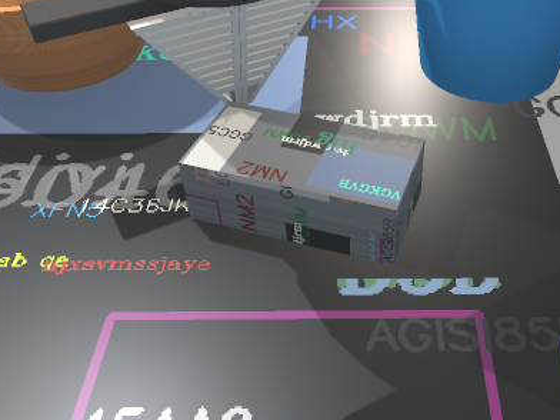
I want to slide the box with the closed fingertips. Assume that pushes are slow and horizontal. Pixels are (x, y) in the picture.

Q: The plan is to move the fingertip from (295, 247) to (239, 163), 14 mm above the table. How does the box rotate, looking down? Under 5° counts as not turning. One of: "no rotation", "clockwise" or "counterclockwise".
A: clockwise
